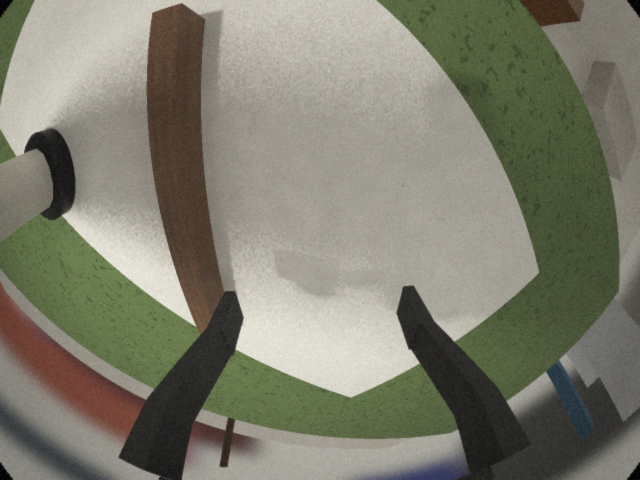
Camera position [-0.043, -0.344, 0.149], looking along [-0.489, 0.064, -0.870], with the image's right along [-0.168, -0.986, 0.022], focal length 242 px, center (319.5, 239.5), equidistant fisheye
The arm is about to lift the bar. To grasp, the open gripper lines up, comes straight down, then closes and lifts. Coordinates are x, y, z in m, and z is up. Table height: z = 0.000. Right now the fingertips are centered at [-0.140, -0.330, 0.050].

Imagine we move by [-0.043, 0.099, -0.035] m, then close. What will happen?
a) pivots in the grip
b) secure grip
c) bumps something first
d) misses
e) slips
b
